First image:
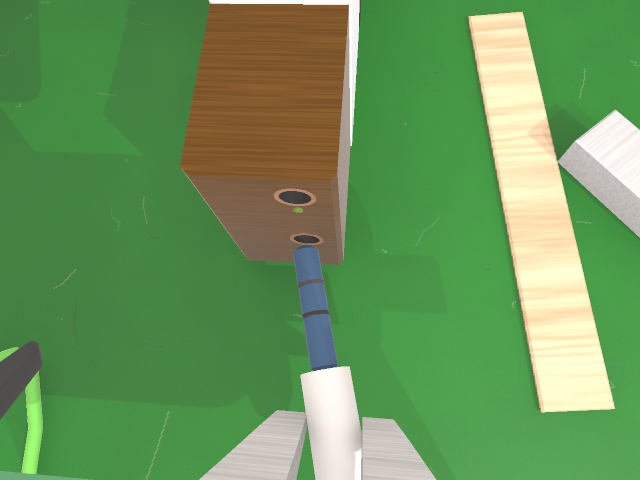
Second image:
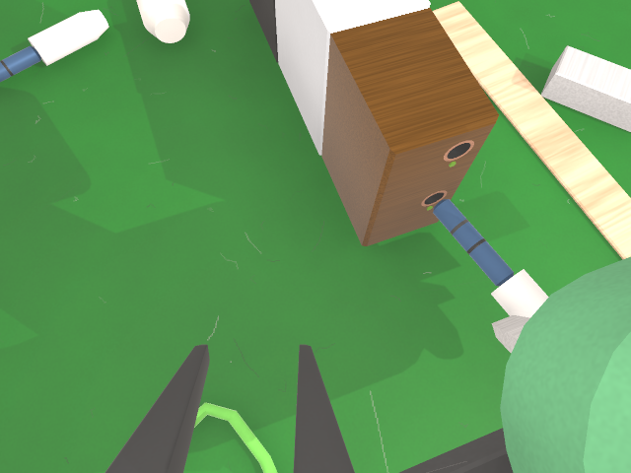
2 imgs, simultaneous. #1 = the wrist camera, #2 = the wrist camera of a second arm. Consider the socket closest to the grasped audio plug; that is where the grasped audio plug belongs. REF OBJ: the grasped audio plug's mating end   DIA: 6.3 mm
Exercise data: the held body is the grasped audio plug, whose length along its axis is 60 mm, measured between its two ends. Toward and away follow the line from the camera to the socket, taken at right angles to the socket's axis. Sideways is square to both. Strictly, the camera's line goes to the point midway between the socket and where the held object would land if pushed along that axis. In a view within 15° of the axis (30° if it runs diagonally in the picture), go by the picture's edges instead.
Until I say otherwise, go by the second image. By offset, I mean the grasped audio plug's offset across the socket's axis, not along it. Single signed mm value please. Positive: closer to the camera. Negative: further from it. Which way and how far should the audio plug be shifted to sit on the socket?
-1
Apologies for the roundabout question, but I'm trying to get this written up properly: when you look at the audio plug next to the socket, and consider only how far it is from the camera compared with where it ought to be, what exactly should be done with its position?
Move it farther from the camera
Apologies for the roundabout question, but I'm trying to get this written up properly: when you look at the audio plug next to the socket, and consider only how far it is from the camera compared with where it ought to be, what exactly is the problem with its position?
It's too close to the camera
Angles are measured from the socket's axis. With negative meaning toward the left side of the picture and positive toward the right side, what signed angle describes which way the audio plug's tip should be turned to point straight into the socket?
+12°
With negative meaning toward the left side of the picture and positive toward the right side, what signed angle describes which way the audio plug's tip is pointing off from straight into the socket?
-12°
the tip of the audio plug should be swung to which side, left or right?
right
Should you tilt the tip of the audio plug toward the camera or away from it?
away
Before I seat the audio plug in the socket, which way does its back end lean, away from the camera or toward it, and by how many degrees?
Away from the camera, by 6 degrees.
